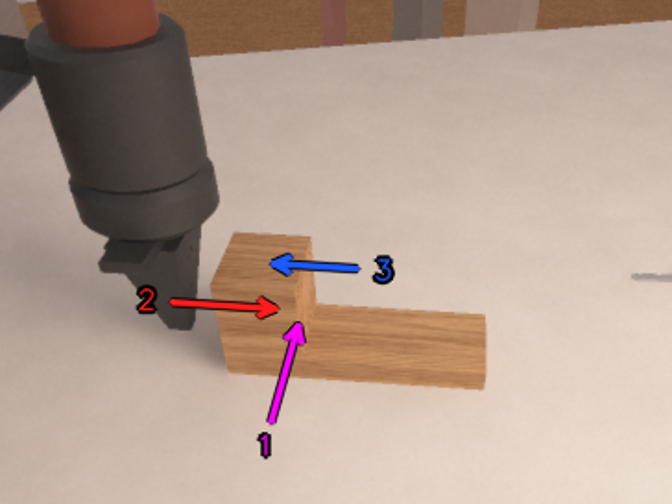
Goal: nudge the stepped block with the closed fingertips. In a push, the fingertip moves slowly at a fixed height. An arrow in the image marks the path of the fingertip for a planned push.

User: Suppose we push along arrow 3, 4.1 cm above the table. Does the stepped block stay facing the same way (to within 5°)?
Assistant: No
